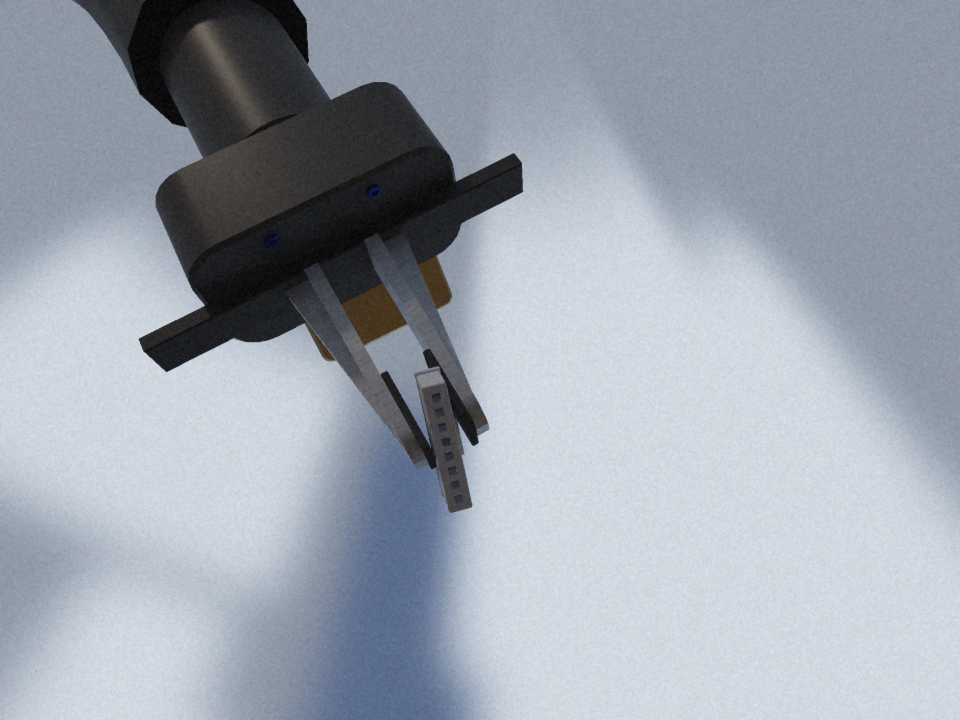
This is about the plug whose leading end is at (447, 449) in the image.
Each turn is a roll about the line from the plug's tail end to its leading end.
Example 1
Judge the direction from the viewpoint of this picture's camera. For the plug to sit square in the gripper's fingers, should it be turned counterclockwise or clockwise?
Counterclockwise
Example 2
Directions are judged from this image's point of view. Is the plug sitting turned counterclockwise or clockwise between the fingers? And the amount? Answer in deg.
Clockwise, 14°
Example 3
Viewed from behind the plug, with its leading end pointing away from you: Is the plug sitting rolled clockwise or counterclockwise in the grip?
Counterclockwise
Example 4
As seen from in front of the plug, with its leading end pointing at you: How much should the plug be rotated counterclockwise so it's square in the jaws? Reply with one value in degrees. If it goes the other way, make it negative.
14
